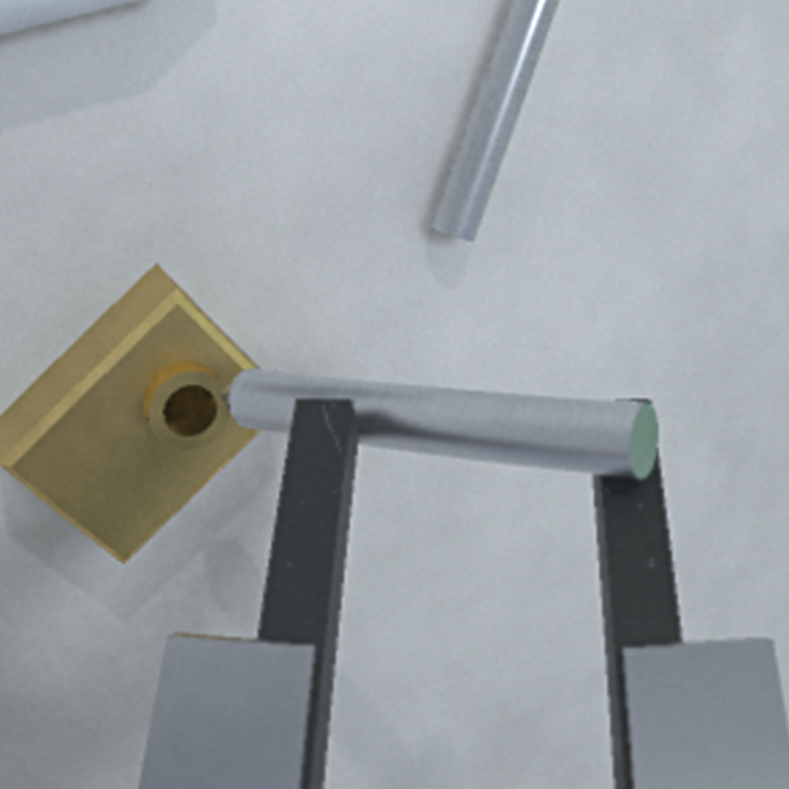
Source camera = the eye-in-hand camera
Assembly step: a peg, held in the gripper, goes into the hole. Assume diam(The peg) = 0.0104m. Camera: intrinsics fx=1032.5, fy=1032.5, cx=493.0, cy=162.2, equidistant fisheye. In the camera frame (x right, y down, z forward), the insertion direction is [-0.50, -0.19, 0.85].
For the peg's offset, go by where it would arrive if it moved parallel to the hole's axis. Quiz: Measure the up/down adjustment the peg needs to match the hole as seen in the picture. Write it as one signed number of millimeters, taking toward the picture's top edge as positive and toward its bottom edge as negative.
-7 mm
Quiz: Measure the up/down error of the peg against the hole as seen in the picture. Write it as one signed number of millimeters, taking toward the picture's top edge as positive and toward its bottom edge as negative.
+7 mm
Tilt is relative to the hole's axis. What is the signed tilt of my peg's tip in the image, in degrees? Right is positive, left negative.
-30.2°
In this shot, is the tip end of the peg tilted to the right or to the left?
It's tilted to the left.
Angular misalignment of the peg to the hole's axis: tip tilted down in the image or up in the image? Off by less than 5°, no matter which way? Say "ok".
down
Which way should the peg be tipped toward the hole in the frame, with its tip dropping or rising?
rising
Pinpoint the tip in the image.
(225, 394)
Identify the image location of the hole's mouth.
(190, 410)
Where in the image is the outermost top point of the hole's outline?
(187, 385)
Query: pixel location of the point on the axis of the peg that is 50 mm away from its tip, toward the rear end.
(466, 424)
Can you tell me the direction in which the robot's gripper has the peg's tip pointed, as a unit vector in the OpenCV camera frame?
[-0.86, 0.04, 0.51]
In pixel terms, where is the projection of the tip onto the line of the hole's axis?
(206, 436)
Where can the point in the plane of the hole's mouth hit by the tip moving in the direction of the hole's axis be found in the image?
(208, 370)
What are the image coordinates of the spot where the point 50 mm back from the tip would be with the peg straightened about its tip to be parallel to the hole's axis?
(329, 534)
